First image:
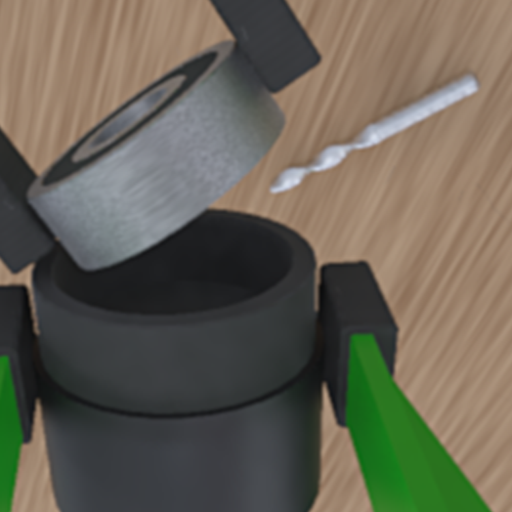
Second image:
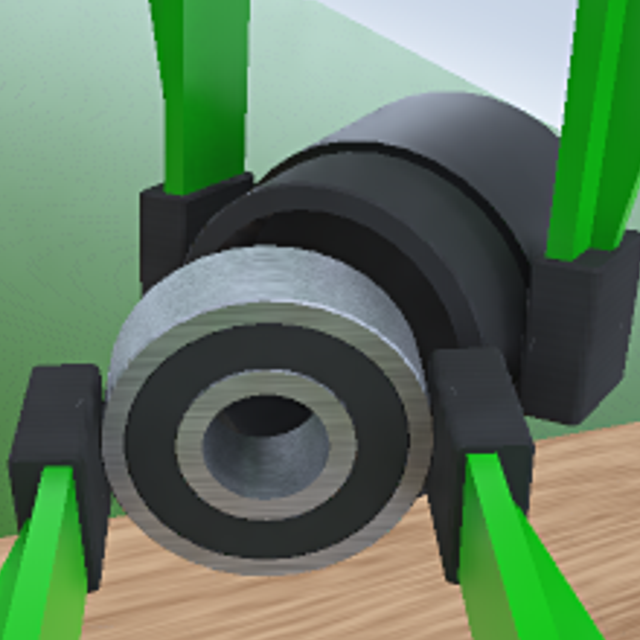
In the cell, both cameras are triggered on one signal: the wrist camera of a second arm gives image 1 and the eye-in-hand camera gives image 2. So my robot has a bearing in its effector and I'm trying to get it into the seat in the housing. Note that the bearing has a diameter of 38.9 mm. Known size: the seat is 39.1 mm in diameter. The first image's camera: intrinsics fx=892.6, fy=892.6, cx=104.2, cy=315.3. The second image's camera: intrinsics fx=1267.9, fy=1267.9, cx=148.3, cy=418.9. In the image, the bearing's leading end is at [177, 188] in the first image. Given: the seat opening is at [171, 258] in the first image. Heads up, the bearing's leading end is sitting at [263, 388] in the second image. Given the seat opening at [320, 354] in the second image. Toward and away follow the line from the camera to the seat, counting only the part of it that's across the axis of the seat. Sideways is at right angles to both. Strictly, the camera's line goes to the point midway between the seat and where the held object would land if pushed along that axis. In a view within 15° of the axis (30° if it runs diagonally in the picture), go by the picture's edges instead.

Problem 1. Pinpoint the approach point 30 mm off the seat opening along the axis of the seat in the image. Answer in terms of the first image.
[159, 71]
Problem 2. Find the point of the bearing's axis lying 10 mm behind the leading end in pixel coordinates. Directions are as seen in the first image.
[140, 136]
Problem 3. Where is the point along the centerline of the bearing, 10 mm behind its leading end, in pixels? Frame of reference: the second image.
[265, 432]
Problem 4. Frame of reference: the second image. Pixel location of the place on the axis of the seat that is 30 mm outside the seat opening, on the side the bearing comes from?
[194, 453]
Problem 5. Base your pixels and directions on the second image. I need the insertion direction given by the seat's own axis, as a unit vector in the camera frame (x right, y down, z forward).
[0.57, -0.41, 0.71]
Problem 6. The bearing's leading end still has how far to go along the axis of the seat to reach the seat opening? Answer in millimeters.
11.7 mm
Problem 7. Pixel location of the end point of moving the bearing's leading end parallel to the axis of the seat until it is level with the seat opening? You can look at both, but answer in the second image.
[308, 353]
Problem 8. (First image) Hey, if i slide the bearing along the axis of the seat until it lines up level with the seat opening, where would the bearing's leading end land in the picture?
[181, 257]
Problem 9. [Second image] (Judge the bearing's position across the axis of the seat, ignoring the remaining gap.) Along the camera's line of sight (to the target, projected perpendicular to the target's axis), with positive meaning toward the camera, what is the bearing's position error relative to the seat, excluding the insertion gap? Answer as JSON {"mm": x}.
{"mm": -1.4}
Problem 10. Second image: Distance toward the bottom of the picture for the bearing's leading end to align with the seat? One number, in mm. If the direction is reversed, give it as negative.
1.1
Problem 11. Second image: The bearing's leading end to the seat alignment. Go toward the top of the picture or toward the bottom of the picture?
Down
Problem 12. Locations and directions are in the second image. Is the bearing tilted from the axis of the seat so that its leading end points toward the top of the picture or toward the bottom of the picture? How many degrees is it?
Up, 25 deg
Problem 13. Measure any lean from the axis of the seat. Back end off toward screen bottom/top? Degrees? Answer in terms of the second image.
Toward screen bottom, 25°
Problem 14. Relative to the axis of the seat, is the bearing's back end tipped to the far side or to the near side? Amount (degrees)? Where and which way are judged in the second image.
Near side, 20 deg
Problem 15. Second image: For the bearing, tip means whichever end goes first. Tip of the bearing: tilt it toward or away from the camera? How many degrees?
Toward, 20°
